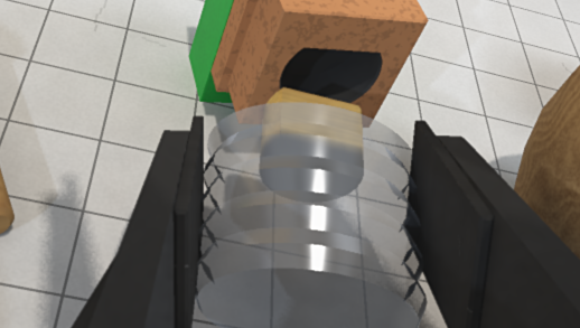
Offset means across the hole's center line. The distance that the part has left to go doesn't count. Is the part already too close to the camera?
Yes

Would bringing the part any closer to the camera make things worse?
Yes

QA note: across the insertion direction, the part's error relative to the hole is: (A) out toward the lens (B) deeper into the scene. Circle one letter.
A

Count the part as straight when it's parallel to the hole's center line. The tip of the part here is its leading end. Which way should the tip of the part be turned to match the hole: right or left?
Left

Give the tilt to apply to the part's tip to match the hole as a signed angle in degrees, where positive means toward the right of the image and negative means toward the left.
-16.0°

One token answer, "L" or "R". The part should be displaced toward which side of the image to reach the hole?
R

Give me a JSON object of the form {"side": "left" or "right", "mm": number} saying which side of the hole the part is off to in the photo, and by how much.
{"side": "left", "mm": 6.0}
